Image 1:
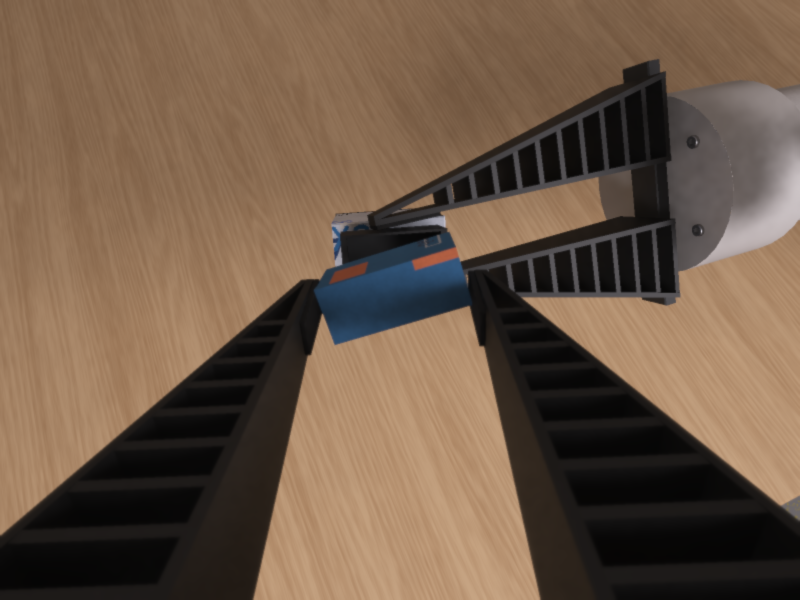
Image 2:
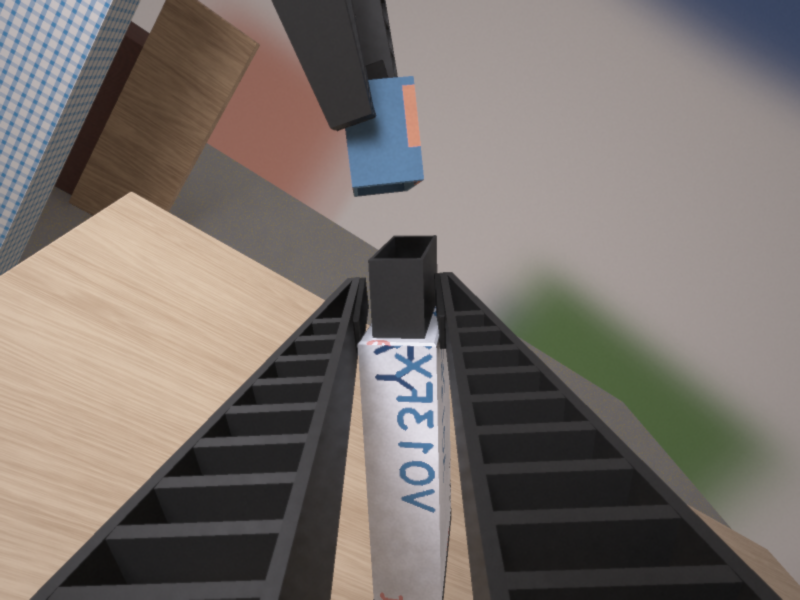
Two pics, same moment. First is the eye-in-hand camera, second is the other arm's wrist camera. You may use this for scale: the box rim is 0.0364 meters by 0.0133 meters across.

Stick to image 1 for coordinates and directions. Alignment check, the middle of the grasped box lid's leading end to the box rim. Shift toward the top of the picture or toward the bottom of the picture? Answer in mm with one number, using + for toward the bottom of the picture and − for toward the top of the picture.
-6
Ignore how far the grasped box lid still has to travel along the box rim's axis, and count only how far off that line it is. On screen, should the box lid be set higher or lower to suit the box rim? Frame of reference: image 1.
higher
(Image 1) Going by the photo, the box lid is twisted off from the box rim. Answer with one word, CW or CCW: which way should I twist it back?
CW
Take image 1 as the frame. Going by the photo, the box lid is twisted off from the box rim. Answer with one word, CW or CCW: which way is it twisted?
CCW
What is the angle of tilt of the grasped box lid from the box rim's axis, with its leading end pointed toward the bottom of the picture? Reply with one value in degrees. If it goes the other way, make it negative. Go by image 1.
-6
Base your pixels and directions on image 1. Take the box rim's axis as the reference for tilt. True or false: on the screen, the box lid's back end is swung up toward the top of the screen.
False
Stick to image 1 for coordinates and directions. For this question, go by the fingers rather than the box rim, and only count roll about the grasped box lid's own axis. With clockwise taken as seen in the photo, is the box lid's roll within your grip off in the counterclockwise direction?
Yes
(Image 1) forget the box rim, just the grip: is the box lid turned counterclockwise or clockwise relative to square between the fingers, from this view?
counterclockwise
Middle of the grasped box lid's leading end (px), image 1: (395, 275)
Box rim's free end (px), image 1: (395, 251)
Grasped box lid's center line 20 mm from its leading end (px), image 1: (393, 294)
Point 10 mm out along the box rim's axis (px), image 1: (398, 255)
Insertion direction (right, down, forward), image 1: [-0.10, -0.20, 0.97]
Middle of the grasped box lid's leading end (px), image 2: (384, 189)
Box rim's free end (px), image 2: (406, 246)
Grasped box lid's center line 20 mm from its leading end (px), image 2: (375, 112)
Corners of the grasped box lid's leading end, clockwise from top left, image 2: (352, 188), (424, 180), (408, 191), (353, 197)
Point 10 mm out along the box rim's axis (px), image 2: (405, 209)
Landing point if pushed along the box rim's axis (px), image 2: (386, 245)
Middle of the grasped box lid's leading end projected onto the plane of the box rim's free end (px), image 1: (391, 268)
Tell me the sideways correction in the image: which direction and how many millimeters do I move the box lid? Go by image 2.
Right, 5 mm
